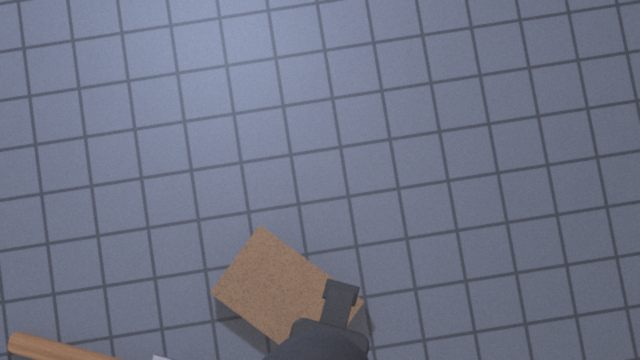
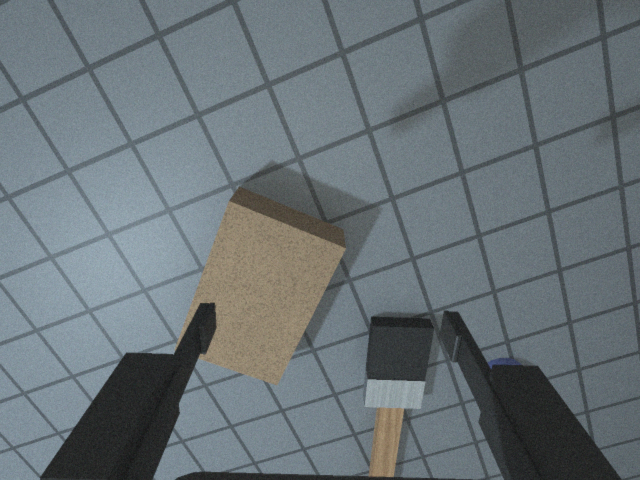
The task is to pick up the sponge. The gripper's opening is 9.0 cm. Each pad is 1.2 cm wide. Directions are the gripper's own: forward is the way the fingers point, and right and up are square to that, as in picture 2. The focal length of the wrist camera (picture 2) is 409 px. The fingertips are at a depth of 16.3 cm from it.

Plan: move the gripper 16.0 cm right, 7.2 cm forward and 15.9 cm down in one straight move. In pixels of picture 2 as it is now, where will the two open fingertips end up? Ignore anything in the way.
(477, 457) and (602, 460)

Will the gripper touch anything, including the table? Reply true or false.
false

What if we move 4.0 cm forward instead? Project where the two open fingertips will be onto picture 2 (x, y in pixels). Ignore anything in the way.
(235, 269) and (418, 275)

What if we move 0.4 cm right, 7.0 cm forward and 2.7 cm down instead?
(254, 287) and (408, 293)
